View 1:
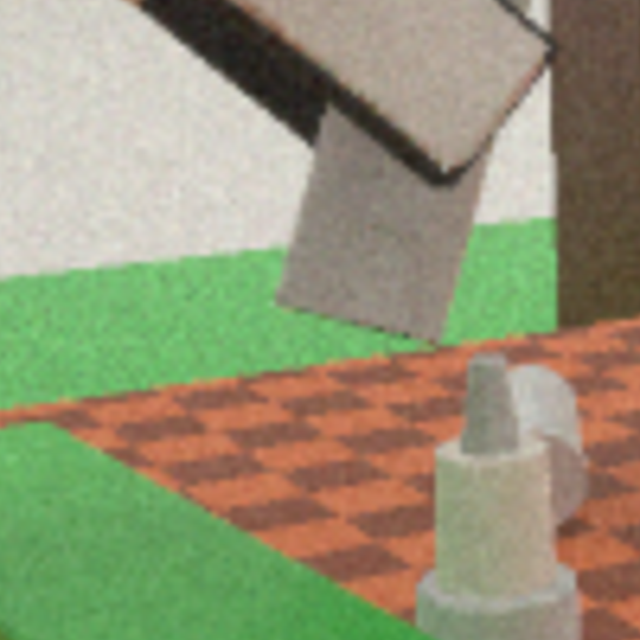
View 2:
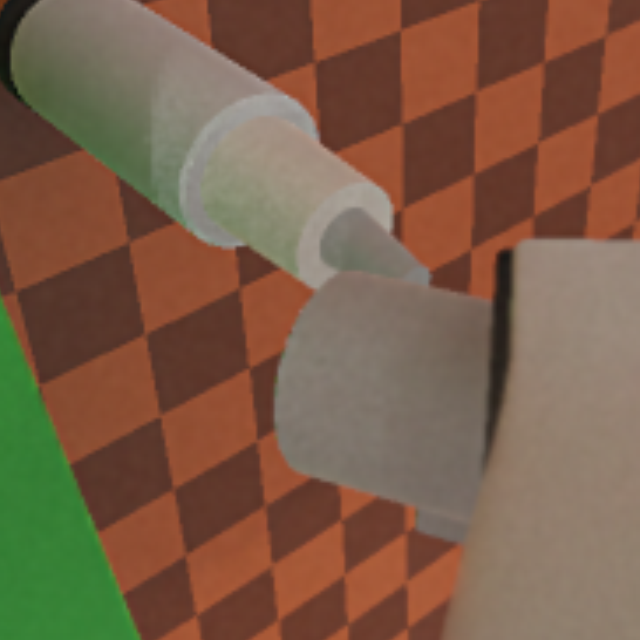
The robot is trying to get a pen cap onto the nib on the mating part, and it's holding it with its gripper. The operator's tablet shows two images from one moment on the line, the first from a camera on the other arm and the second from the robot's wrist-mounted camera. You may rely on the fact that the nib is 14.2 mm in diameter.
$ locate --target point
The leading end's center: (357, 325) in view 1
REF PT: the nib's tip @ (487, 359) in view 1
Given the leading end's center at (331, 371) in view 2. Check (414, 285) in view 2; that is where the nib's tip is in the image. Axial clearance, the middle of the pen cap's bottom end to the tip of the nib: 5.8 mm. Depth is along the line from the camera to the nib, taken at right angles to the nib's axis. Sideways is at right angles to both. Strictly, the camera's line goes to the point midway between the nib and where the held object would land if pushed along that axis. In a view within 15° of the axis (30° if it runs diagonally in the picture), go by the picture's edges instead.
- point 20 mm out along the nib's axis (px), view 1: (481, 190)
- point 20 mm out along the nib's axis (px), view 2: (558, 386)
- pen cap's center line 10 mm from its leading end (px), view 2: (430, 397)
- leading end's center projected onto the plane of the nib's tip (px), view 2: (292, 340)
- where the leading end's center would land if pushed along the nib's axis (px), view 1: (359, 375)
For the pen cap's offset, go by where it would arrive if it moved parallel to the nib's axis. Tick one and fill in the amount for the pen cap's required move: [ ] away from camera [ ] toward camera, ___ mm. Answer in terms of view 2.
Away from camera, 9.9 mm
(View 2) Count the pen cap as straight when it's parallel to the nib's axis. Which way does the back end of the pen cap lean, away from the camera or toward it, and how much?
Away from the camera, 7.9 degrees.
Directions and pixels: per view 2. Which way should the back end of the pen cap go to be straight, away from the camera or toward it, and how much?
Toward the camera, 7.9 degrees.
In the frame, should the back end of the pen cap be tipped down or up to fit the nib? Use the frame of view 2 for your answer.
down
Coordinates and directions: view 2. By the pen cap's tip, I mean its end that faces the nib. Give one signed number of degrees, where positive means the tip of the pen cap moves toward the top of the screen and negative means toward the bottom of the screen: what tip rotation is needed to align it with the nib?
20.6
